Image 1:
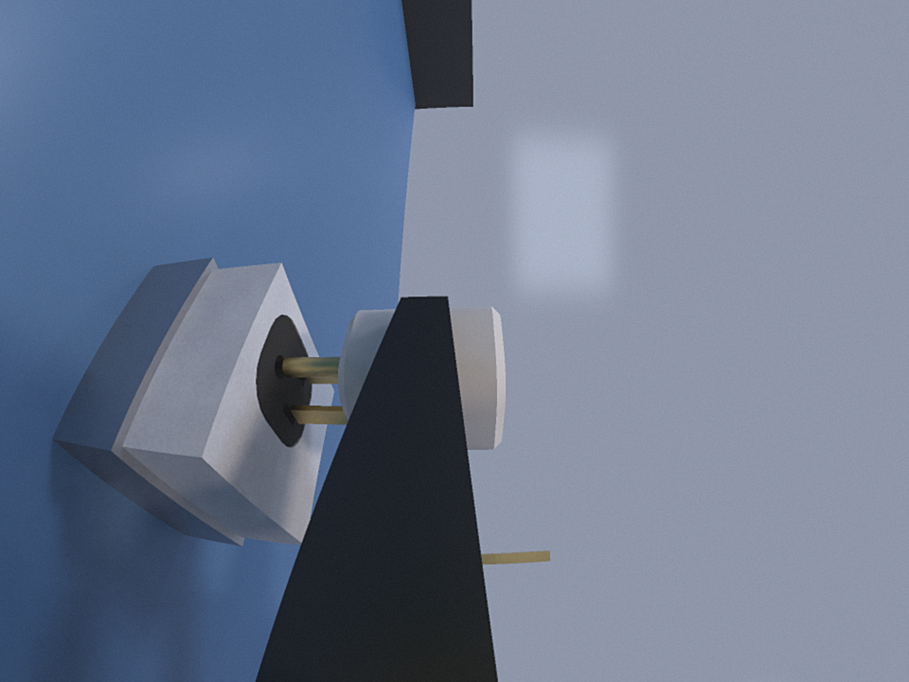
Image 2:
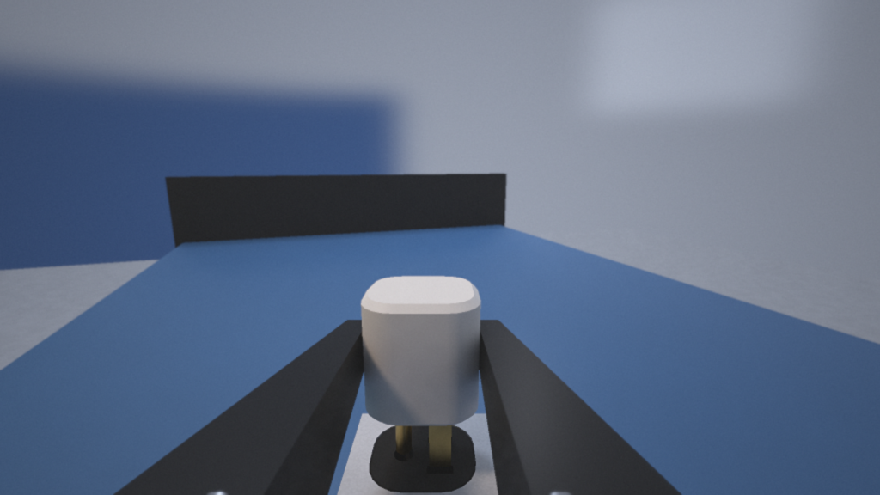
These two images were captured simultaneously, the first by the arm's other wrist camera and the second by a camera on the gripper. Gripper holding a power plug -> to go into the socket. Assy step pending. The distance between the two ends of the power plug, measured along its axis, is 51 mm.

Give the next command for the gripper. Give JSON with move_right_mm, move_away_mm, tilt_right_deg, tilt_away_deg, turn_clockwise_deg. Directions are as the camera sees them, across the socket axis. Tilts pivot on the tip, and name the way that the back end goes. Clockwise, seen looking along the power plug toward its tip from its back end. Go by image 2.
{"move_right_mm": 0.0, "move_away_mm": 0.0, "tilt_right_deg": 0, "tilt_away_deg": 0, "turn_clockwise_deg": 0}
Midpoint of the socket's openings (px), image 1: (288, 382)
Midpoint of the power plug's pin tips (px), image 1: (292, 382)
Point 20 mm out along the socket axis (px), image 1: (363, 382)
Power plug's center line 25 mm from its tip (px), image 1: (388, 381)
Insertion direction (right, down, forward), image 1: [-1.00, 0.02, 0.03]
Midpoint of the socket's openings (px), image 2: (423, 453)
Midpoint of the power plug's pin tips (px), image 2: (423, 450)
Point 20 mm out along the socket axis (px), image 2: (422, 394)
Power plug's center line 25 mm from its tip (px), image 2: (422, 375)
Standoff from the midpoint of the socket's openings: 1.3 mm
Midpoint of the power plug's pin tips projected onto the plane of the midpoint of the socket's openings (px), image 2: (423, 453)
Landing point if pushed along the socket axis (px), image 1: (288, 382)
